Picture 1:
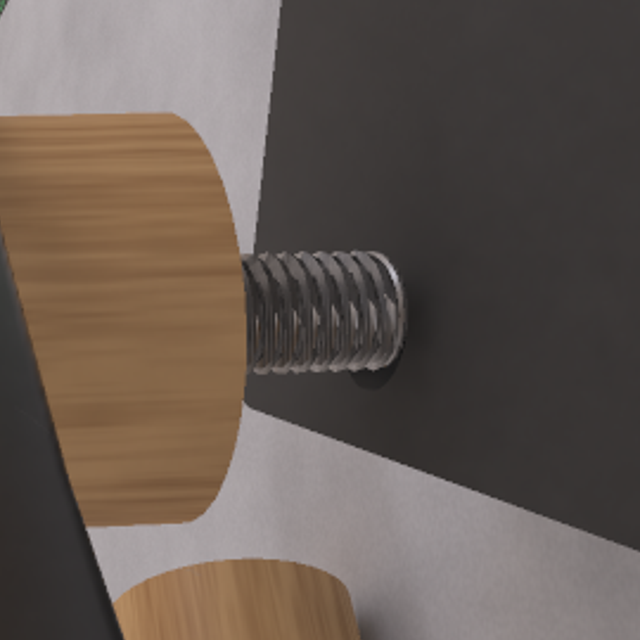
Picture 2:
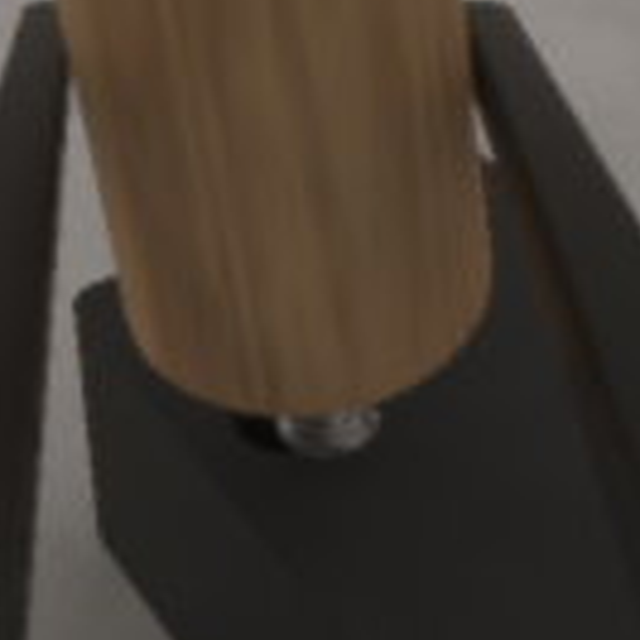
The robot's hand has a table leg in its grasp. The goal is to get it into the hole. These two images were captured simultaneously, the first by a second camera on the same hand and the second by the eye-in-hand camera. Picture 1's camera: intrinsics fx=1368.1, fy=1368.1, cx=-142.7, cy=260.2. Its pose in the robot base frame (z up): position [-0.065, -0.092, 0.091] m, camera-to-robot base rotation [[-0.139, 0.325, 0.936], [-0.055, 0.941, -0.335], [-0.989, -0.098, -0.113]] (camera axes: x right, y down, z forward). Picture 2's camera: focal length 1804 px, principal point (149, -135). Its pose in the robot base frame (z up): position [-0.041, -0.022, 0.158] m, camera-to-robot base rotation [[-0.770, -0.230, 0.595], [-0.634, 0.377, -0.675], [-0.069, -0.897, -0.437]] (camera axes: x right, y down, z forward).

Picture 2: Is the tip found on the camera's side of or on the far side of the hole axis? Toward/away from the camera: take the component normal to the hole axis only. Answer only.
camera's side

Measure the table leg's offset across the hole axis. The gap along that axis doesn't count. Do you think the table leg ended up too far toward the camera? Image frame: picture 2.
Yes

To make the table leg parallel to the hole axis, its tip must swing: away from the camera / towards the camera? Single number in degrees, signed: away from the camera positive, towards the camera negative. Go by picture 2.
-5

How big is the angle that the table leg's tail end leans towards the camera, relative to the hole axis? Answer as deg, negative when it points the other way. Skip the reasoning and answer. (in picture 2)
5

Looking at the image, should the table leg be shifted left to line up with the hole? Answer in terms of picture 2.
Yes

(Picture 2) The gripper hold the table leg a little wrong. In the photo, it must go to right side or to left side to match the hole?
Left side

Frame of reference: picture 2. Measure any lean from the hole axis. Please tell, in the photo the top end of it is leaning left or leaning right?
left

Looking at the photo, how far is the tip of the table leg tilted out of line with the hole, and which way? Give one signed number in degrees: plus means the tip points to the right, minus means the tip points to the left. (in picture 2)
5°
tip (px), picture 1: (379, 309)
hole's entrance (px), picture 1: (373, 325)
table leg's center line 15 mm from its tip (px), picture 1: (205, 315)
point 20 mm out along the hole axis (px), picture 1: (150, 303)
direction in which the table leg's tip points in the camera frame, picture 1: [0.99, -0.03, 0.13]
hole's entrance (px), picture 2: (287, 410)
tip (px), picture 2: (329, 417)
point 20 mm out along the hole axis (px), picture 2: (279, 244)
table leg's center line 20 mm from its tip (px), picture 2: (303, 261)
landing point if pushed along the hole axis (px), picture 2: (329, 435)
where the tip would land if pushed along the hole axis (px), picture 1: (405, 312)

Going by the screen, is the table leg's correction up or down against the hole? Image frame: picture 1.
The correction is down on the screen.

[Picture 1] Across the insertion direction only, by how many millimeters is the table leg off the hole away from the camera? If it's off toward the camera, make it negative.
-5.1 mm
